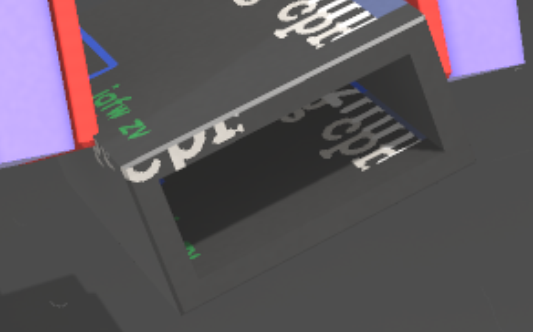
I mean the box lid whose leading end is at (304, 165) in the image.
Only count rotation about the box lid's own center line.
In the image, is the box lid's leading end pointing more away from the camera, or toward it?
toward
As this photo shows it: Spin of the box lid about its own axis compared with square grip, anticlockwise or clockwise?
anticlockwise
